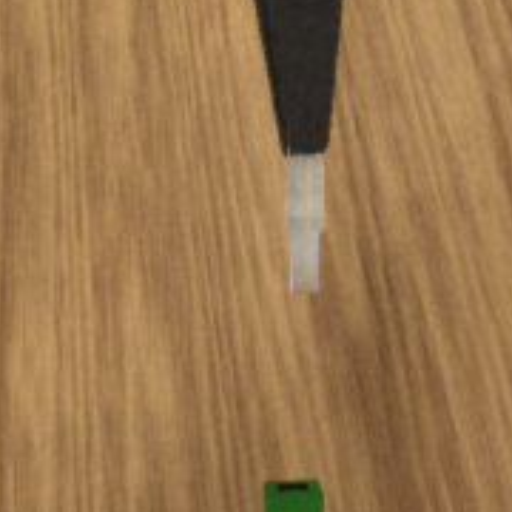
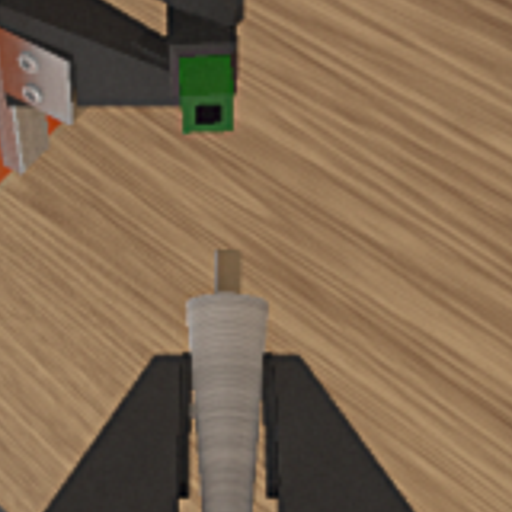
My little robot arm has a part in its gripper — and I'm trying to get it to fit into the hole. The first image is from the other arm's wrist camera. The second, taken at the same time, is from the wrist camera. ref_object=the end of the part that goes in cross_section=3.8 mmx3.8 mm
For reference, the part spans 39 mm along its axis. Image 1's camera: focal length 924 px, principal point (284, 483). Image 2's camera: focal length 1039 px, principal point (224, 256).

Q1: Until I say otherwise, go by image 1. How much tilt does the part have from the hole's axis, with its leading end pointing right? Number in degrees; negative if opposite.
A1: -2
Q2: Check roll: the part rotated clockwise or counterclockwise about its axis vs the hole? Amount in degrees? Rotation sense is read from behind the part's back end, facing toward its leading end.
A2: Hard to tell from this view: somewhere between 11 degrees clockwise and 21 degrees counterclockwise. I'd look again from closer, or from another side.
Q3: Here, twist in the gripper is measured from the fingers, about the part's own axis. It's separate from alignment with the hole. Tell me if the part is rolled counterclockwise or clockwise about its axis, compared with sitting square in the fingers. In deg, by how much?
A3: Hard to tell from this view: probably between 28 degrees clockwise and 4 degrees counterclockwise. A closer look or another angle would help.
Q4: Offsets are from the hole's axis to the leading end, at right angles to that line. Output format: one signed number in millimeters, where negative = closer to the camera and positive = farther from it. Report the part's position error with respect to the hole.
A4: 1
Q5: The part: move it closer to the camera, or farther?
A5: Closer
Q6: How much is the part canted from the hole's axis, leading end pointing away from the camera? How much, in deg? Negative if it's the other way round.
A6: +5
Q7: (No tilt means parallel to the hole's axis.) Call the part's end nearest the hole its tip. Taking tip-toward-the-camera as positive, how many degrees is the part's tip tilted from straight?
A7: -5 degrees
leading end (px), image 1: (304, 291)
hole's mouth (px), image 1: (292, 487)
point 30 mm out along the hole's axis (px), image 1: (284, 269)
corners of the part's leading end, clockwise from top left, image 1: (289, 289), (317, 289), (319, 293), (291, 293)
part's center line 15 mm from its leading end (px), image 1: (304, 174)
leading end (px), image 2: (227, 257)
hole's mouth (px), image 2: (208, 114)
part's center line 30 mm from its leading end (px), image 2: (227, 447)
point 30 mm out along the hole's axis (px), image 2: (223, 263)
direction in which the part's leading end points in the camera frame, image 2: [0.00, -0.80, 0.60]
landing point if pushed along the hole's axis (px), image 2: (214, 125)
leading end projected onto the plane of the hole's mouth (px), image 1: (310, 484)
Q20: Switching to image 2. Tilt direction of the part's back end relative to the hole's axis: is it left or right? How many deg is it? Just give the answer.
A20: left, 5 degrees
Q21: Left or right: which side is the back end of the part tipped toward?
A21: Left
